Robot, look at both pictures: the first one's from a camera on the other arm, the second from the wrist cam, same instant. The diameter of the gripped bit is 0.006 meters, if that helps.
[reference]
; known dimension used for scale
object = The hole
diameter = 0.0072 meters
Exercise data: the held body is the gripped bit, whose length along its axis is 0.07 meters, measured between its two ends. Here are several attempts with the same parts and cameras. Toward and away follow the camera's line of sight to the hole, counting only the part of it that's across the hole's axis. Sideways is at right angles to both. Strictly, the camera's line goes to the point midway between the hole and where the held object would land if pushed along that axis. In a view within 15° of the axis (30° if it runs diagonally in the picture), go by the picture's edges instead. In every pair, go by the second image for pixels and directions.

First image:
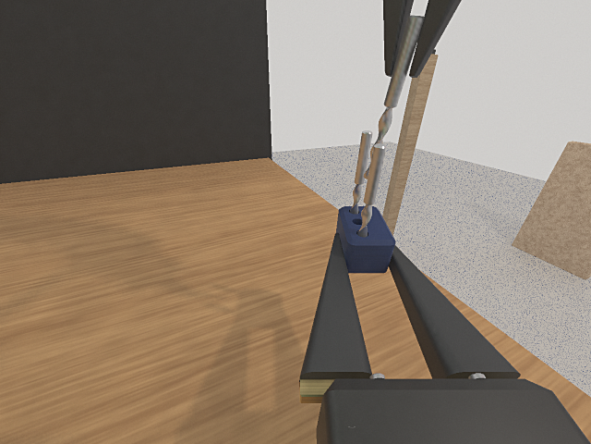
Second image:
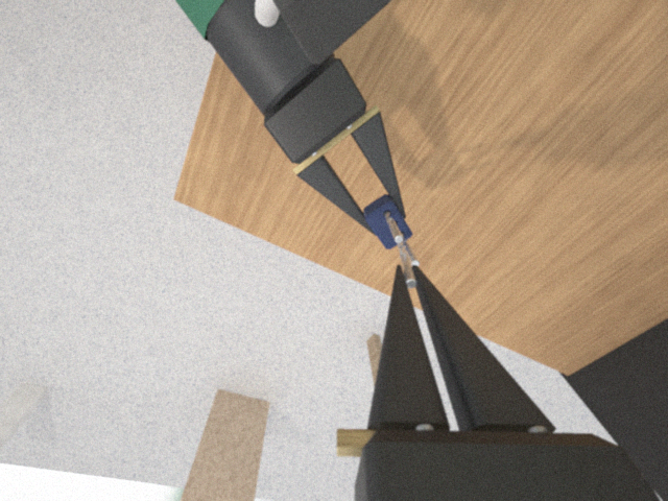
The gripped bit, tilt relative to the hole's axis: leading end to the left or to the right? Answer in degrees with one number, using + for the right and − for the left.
4

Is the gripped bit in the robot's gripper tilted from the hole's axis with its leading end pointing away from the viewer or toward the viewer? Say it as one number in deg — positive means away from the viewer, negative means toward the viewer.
7

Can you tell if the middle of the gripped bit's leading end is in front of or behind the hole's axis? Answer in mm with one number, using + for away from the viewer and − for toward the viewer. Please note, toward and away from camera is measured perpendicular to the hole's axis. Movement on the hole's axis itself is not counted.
0.1

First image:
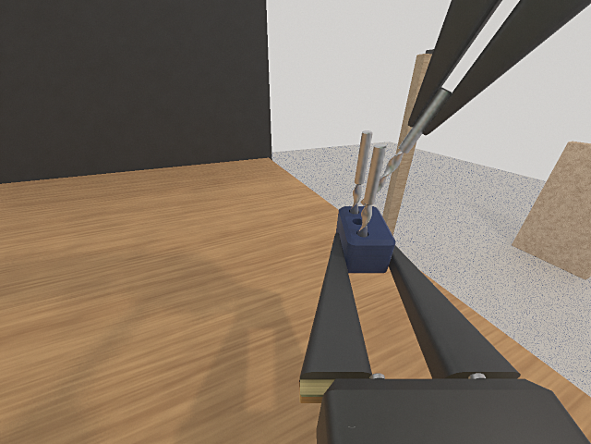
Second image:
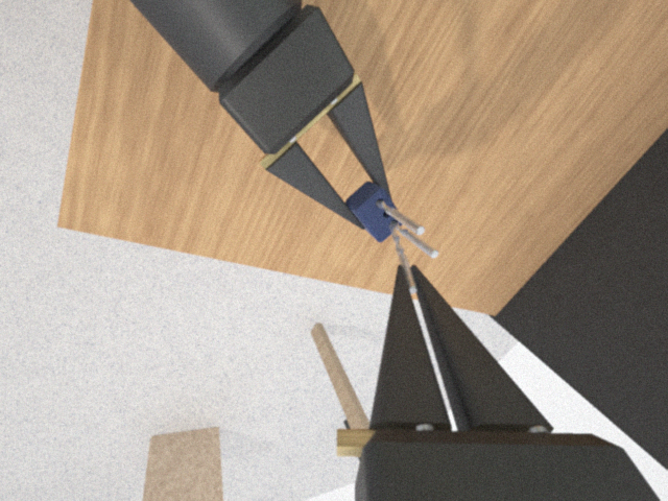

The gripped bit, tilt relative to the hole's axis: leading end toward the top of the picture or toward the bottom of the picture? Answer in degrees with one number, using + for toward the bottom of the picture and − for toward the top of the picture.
-18

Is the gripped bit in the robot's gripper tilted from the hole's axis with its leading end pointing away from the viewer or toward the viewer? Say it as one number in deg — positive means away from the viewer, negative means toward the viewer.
12

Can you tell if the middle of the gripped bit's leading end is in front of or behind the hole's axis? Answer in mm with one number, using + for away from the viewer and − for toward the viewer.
4.1

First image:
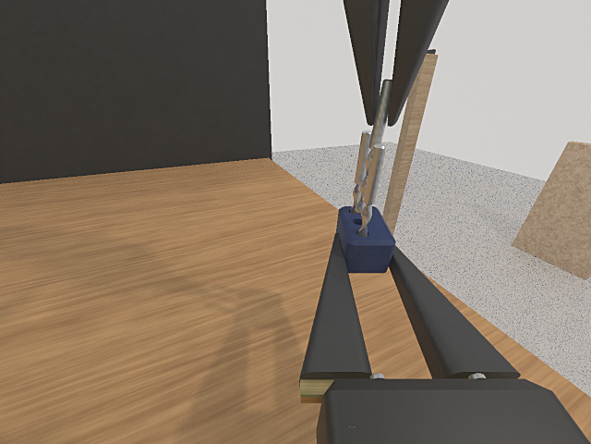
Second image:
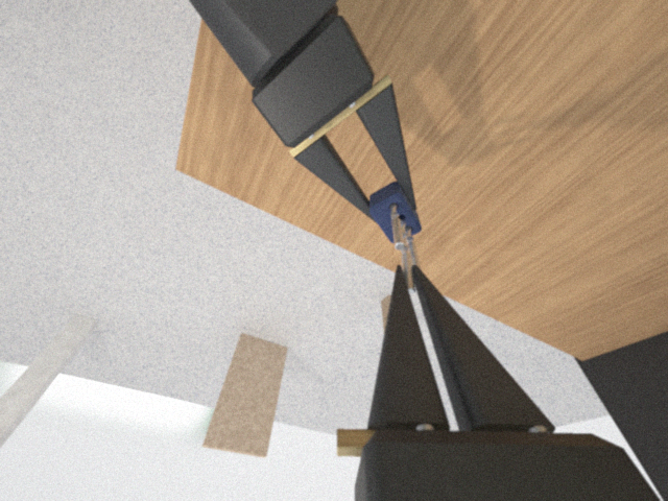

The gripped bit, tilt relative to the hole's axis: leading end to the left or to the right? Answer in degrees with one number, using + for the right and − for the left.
2

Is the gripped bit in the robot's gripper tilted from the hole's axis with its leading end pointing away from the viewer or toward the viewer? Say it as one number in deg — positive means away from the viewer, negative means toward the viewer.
-3

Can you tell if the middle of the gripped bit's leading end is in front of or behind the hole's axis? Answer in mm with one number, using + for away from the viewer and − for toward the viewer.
-1.5
